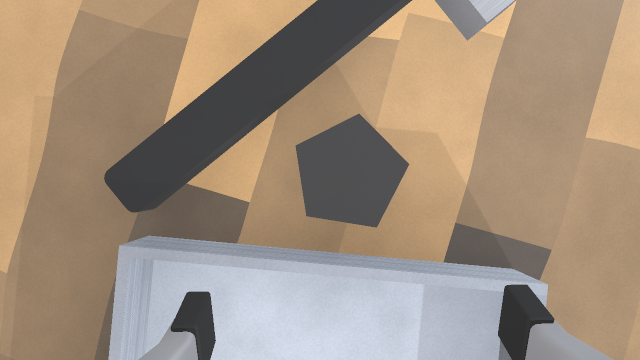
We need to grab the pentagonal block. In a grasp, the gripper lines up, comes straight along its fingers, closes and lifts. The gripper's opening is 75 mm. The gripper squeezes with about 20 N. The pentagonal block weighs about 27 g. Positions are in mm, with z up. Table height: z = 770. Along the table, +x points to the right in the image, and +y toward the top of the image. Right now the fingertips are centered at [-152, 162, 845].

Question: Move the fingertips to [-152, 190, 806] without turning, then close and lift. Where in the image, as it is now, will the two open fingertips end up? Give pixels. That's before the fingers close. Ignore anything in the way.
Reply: [237, 202] and [454, 197]

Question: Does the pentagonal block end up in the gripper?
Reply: No

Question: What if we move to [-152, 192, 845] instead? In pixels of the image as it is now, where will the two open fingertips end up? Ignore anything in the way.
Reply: [213, 201] and [500, 195]

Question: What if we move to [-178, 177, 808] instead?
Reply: [160, 241] and [380, 236]

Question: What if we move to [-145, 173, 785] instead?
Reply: [266, 243] and [456, 239]

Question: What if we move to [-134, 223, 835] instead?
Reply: [282, 90] and [546, 85]

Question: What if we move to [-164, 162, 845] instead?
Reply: [164, 316] and [452, 310]
